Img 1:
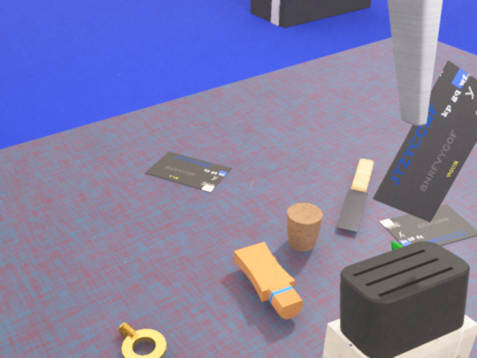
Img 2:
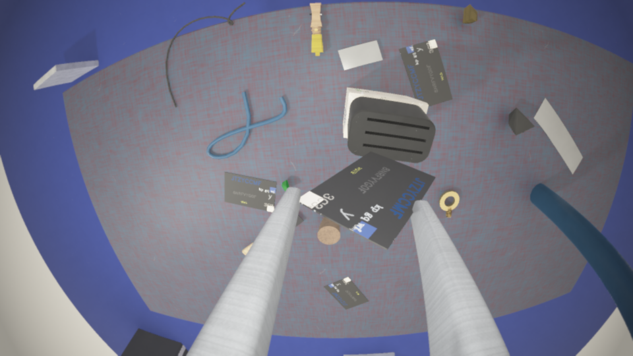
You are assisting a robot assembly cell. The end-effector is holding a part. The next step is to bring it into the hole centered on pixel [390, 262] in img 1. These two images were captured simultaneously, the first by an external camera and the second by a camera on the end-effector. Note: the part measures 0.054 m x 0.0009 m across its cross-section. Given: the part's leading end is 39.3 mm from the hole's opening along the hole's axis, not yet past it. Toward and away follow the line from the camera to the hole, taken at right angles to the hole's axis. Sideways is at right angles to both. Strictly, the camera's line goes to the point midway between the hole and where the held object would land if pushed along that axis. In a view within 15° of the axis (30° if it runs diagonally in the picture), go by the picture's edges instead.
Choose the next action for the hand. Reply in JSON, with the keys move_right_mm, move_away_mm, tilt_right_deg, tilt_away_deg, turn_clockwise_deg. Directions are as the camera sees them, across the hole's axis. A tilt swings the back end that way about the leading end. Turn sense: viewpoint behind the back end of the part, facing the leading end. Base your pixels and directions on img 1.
{"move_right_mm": -5.9, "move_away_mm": 4.9, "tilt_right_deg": -25, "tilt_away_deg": -21, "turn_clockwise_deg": 1}
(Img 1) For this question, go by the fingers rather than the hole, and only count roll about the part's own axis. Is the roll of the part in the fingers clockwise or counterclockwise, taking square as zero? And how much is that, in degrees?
Clockwise, 0.9 deg
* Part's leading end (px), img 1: [402, 211]
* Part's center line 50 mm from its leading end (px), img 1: [444, 135]
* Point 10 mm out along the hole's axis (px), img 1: [390, 248]
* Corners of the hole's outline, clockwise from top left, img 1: [352, 274], [423, 249], [426, 251], [355, 276]
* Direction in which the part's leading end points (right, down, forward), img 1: [-0.44, 0.88, 0.17]
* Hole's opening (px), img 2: [393, 148]
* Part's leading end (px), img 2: [402, 163]
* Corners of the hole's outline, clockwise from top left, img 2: [363, 143], [422, 151], [422, 154], [362, 146]
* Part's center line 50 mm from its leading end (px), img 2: [372, 192]
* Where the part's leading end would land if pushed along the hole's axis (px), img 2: [394, 141]
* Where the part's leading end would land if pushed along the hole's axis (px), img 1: [399, 267]
